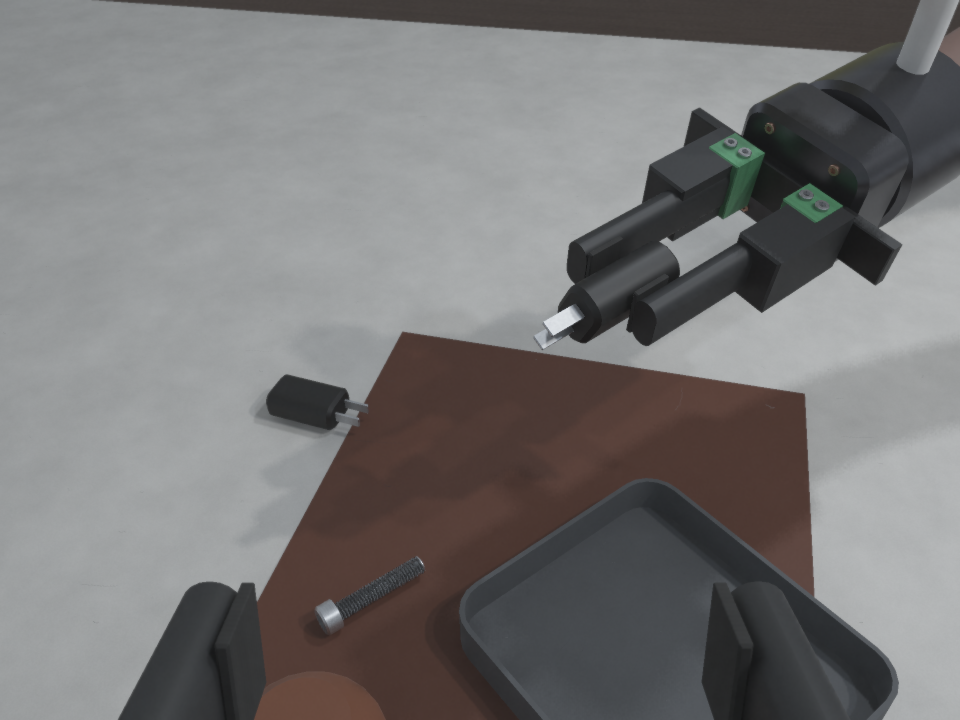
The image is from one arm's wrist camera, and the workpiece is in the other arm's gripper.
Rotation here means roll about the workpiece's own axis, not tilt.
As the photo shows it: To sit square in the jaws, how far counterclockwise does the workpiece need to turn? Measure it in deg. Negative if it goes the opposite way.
+20

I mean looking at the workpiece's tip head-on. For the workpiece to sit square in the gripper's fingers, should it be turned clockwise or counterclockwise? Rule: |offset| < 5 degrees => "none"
counterclockwise

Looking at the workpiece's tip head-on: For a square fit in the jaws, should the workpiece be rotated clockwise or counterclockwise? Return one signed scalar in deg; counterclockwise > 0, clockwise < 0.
+20

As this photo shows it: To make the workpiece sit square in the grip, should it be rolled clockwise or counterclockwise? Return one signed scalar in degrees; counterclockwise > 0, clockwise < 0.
+20
